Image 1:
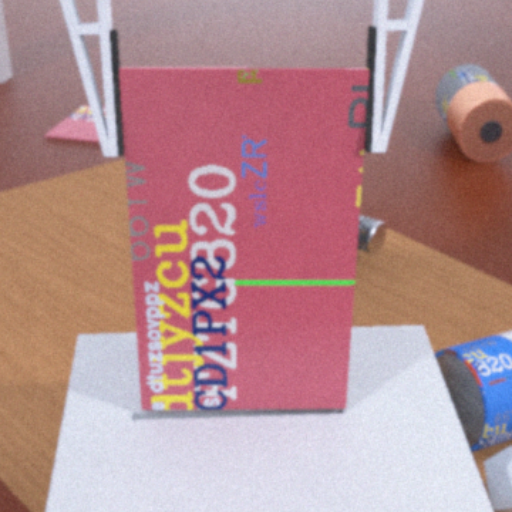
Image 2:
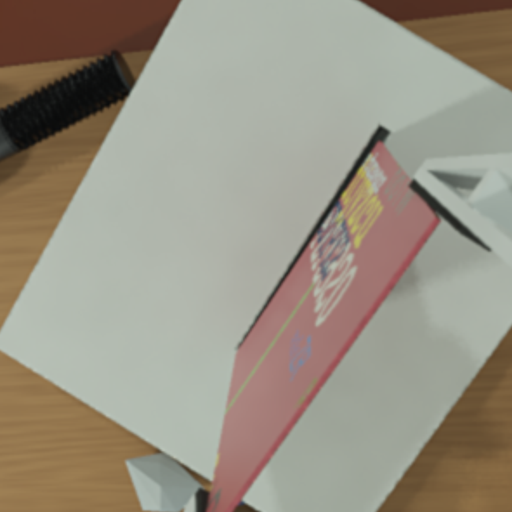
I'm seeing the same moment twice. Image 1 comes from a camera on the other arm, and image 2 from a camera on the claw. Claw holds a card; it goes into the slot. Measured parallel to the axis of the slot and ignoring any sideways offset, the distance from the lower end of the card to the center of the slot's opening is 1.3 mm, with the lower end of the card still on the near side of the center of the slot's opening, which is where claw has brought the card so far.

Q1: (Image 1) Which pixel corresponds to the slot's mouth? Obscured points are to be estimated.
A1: [237, 412]
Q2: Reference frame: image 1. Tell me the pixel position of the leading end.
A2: [244, 408]
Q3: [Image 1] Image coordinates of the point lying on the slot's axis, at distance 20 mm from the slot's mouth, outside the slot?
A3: [236, 347]
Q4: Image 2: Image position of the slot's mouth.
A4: [311, 244]
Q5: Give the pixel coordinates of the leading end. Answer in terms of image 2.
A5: [306, 252]
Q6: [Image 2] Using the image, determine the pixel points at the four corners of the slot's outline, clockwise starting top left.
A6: [379, 124], [391, 131], [248, 355], [236, 348]
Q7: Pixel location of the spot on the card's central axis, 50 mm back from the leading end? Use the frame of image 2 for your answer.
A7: [309, 317]
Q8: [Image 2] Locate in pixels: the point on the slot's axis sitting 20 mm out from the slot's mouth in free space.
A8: [307, 261]
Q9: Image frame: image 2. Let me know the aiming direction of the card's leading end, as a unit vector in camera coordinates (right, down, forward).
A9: [0.14, -0.27, 0.95]
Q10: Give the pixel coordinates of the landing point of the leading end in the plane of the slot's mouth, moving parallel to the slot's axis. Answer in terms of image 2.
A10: [306, 251]
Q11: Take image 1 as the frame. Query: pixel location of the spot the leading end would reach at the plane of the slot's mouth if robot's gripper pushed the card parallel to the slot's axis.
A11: [244, 412]
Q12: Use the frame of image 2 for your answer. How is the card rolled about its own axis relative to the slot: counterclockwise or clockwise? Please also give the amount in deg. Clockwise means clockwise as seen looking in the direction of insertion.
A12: clockwise, 1 degree
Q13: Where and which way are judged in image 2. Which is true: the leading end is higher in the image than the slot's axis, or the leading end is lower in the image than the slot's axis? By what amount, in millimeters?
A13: lower, 1.4 mm
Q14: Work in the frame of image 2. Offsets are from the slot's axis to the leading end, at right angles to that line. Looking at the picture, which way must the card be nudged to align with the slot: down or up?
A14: Up
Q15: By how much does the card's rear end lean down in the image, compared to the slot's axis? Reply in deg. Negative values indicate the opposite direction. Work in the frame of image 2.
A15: 2
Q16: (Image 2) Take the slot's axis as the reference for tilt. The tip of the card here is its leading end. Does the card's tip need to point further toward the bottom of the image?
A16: Yes
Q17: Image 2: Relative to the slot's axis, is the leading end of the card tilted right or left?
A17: left
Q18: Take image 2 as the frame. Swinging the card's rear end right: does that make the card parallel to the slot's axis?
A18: no
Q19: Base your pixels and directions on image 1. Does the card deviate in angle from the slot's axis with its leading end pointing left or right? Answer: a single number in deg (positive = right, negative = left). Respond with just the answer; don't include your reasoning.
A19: -1
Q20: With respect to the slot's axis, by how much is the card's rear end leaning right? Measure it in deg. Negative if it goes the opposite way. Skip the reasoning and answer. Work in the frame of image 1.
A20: 1
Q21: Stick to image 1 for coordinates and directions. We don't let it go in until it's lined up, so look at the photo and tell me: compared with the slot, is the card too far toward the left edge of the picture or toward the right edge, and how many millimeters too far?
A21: Toward the right edge, 1.7 mm
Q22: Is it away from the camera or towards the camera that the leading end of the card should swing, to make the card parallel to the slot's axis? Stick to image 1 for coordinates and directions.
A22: away
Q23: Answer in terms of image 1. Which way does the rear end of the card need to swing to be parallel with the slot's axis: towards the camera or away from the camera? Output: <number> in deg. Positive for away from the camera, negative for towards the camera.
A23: -4
